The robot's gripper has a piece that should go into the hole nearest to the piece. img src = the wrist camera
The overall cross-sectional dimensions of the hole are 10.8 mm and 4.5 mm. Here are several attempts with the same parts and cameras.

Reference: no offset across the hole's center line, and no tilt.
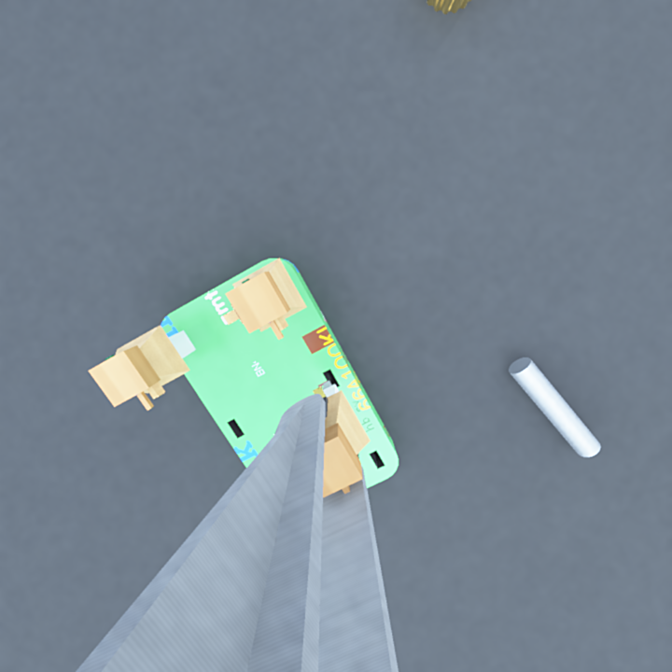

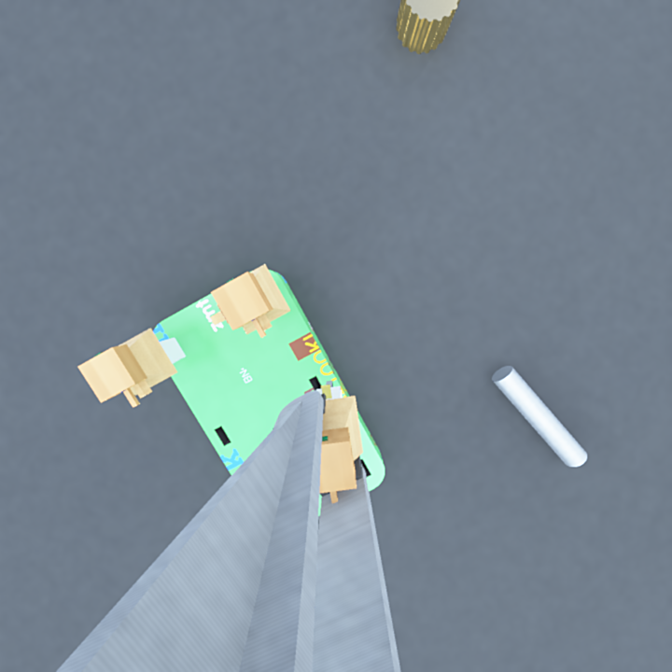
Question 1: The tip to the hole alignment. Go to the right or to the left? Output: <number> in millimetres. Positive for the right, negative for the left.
-7

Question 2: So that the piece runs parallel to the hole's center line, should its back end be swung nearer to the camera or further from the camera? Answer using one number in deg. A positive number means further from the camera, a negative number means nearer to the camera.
-5

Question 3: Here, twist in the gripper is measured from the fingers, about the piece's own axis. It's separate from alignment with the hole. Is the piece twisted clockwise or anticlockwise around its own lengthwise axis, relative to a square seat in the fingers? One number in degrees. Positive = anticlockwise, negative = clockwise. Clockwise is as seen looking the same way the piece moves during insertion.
-20

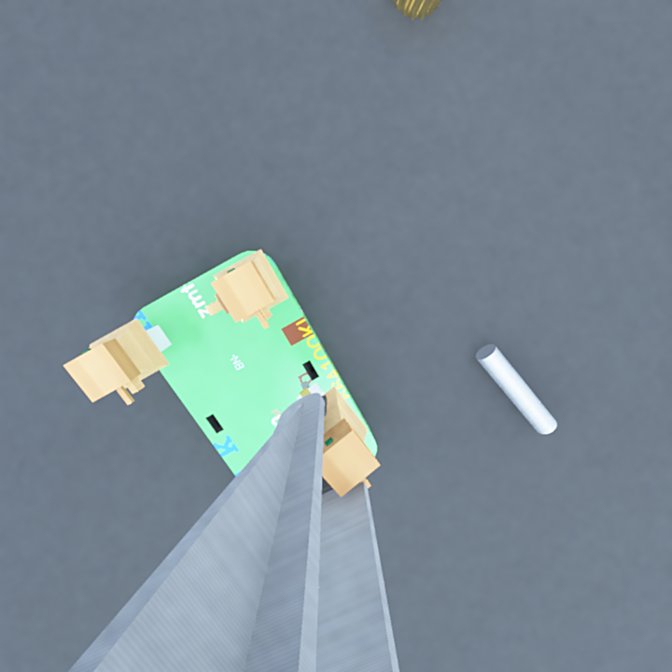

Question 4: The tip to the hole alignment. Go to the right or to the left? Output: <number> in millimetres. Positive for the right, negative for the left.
2

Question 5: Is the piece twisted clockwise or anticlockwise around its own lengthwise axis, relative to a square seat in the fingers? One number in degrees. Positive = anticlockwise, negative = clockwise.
8

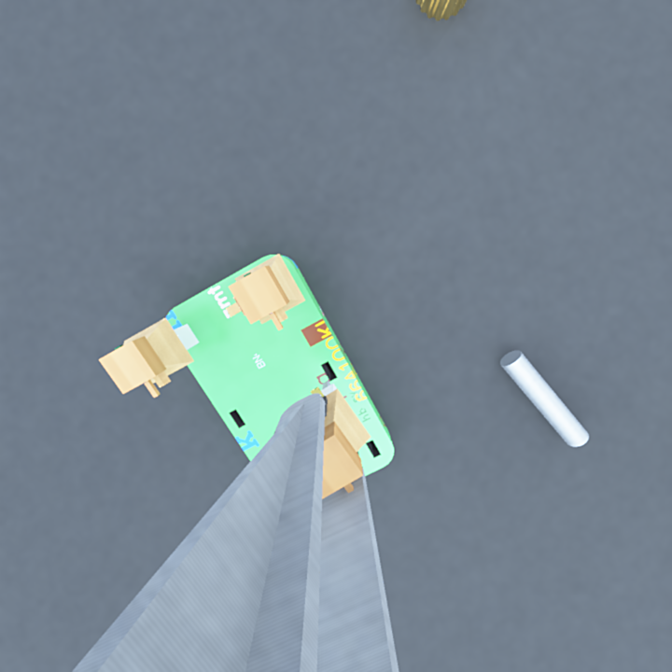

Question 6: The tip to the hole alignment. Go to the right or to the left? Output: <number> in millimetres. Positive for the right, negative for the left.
-1

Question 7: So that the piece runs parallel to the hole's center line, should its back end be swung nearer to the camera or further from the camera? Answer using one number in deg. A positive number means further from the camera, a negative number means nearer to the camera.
0

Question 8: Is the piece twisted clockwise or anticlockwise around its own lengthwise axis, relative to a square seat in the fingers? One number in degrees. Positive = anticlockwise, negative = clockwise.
5

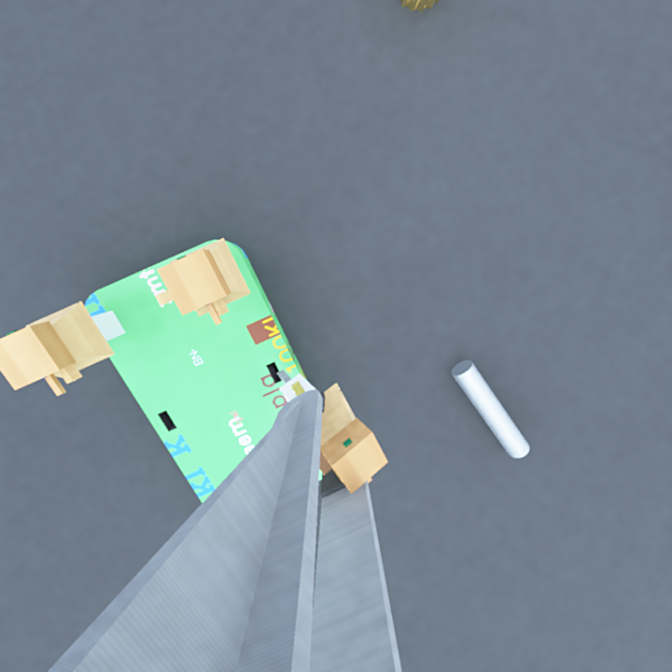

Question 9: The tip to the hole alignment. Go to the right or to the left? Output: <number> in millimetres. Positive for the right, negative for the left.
-5

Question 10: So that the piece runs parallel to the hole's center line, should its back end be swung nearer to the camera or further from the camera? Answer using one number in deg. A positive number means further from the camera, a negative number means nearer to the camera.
-4

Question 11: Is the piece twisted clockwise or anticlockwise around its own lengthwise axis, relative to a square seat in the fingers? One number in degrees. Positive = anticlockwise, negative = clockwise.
4

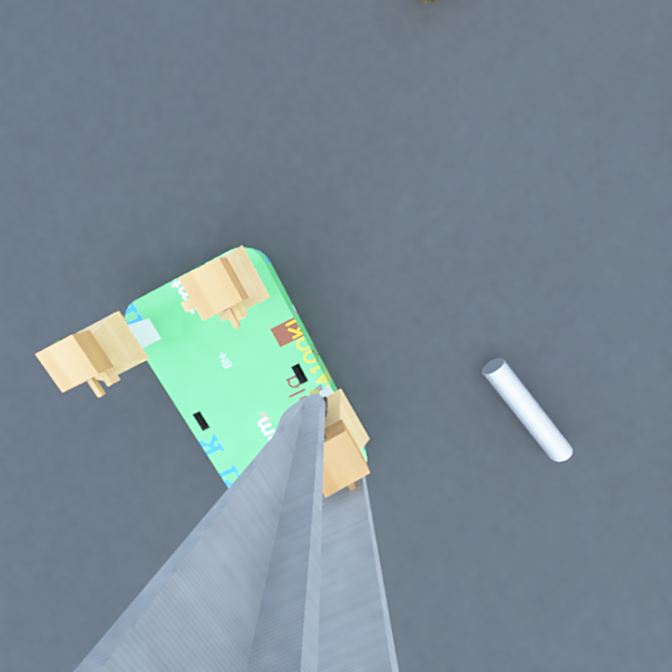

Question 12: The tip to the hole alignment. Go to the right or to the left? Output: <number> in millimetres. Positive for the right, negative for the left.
-14

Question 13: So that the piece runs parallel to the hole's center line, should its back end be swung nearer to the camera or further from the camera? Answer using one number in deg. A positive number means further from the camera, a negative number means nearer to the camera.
4

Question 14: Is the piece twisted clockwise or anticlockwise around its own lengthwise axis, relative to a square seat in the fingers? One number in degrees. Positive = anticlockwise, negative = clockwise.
0

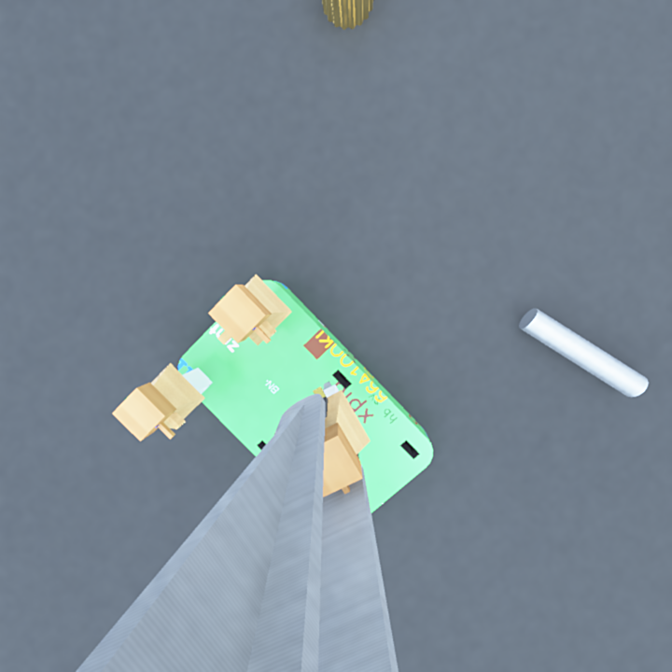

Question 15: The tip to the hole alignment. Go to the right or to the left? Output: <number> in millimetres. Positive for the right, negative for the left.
4

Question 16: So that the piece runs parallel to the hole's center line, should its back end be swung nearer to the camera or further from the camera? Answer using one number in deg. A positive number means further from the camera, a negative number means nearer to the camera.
-4

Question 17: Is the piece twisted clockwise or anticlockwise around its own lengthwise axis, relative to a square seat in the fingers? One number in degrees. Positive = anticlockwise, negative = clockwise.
0

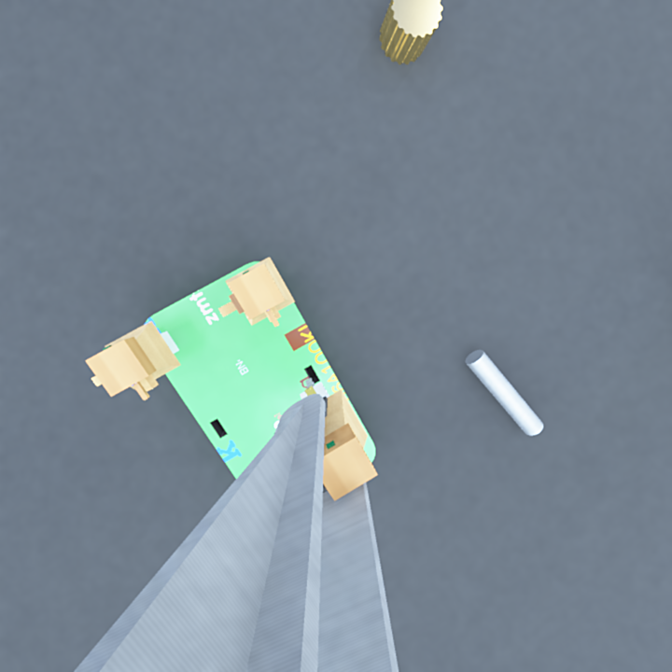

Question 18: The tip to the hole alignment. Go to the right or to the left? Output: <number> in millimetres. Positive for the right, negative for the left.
2

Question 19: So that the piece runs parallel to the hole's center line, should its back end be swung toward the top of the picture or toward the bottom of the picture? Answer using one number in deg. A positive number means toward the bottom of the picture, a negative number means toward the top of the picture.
-7

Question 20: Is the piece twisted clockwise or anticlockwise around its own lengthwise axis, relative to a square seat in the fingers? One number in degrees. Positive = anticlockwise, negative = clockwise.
0
